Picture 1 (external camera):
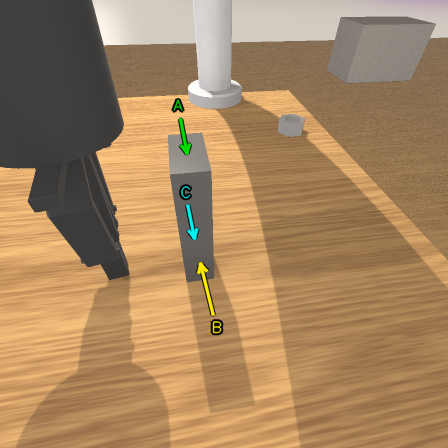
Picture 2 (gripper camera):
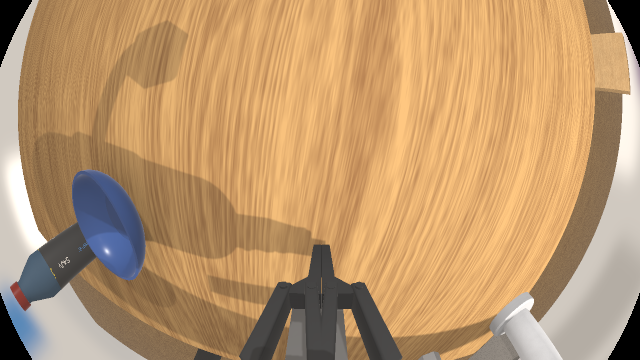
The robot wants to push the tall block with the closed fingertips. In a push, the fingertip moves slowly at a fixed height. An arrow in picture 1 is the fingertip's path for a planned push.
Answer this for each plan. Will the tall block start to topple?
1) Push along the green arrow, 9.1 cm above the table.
Yes.
